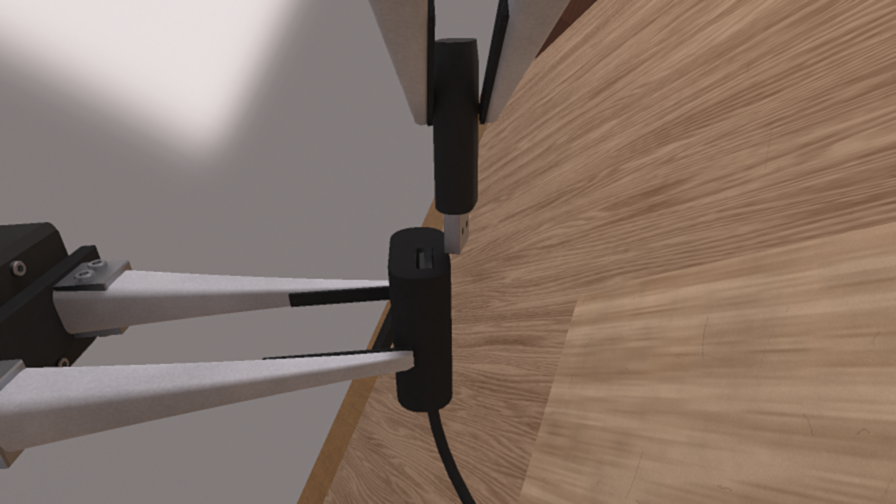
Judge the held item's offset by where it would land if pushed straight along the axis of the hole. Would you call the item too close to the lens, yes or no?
No
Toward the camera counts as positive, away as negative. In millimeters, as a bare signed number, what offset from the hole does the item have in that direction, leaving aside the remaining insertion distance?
-3
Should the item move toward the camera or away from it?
toward
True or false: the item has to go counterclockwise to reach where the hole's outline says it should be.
True.
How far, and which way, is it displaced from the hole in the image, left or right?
9 mm right
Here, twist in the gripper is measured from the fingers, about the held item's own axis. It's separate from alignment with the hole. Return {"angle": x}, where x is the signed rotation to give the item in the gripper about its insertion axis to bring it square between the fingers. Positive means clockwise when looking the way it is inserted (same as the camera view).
{"angle": -17.6}
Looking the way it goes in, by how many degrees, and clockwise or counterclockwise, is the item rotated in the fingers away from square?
It's rotated 17.6° clockwise away from square.
